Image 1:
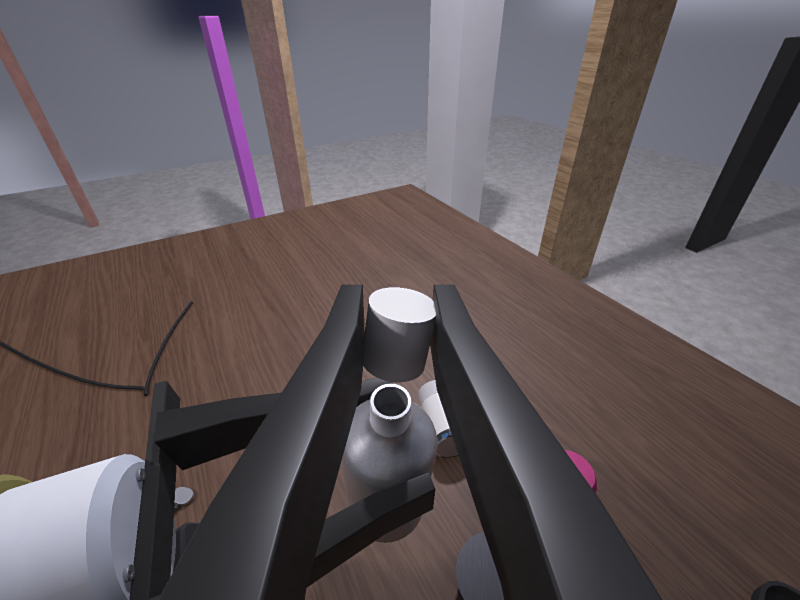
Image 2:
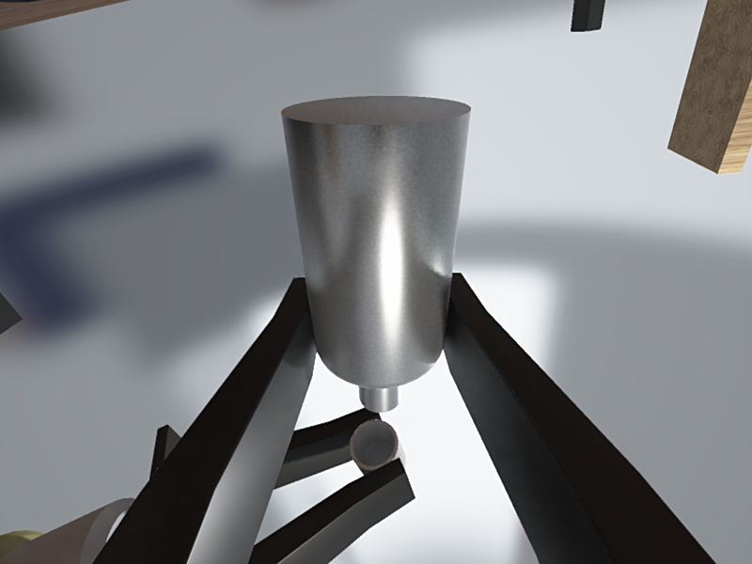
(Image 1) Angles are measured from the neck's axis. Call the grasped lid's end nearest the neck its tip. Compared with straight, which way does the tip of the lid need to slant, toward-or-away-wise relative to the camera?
Away from the camera
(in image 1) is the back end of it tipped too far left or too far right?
right
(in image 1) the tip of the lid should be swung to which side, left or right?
right
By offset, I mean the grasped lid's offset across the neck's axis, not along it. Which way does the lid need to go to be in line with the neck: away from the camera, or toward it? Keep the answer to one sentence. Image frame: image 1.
It needs to go away from the camera.
